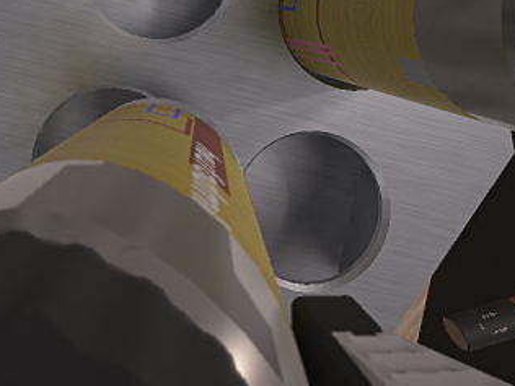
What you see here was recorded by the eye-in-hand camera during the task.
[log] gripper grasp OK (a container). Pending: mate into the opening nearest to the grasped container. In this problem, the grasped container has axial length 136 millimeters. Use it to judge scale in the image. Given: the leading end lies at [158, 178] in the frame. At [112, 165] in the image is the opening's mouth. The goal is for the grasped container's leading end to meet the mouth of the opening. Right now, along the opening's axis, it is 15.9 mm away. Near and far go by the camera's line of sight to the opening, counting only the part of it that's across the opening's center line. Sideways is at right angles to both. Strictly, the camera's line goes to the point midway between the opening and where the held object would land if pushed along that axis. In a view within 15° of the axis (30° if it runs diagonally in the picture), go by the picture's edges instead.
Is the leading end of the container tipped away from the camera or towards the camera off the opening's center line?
Away

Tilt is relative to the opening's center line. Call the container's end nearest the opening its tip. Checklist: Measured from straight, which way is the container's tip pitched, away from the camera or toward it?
The tip is pitched 13° away from the camera.

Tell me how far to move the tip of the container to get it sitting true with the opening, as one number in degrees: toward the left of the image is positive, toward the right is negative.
15°

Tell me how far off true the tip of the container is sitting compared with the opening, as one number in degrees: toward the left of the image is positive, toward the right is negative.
-15°

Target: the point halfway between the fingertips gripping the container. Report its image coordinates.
[70, 348]

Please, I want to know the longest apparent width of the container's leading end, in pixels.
163

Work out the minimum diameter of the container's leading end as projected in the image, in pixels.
144

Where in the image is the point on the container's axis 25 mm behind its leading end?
[150, 201]

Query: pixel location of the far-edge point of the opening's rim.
[139, 237]

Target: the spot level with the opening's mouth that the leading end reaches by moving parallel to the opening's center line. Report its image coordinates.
[150, 162]

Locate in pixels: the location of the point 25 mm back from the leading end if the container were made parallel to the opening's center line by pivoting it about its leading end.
[175, 212]
